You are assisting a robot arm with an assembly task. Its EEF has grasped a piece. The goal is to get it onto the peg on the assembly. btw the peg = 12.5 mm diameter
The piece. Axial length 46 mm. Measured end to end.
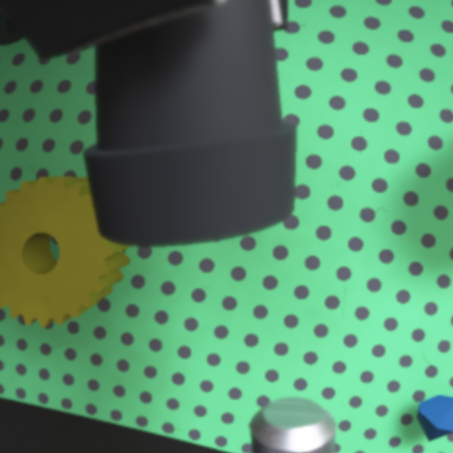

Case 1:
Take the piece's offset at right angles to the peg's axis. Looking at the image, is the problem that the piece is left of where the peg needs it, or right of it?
It's left of it.
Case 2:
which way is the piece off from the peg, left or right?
left
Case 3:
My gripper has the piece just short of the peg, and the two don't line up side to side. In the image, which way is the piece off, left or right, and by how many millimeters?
Left, 11 mm
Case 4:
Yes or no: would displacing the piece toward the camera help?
Yes
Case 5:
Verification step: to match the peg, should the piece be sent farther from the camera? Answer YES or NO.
NO
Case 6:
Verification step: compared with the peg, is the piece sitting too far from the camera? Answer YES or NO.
YES
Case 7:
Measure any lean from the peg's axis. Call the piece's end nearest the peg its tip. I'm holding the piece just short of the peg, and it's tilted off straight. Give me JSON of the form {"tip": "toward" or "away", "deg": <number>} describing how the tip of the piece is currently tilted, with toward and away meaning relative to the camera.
{"tip": "away", "deg": 10}
